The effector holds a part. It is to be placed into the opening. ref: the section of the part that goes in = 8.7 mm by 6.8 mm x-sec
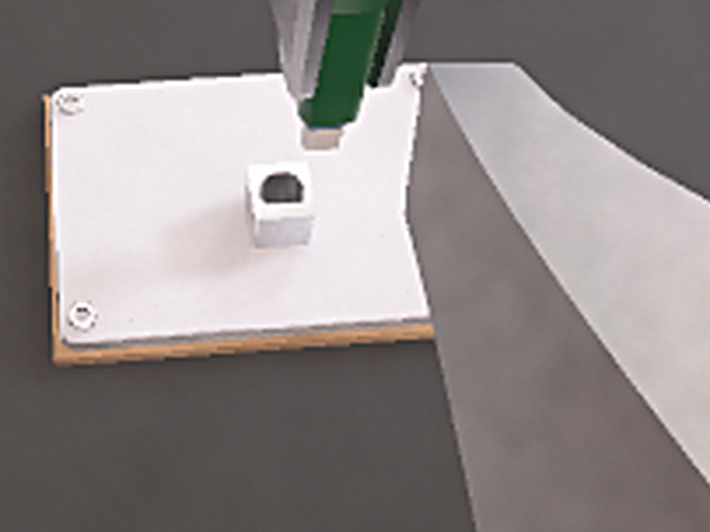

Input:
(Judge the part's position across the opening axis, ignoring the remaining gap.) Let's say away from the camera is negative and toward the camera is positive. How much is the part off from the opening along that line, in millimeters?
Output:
-5.2 mm
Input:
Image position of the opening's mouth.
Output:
(281, 190)
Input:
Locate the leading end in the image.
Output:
(320, 140)
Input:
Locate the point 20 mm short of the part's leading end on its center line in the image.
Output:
(331, 87)
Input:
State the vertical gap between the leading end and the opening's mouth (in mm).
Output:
14.8 mm
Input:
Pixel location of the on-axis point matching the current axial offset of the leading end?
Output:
(287, 155)
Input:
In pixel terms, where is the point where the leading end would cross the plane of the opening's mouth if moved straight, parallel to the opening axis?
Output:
(312, 175)
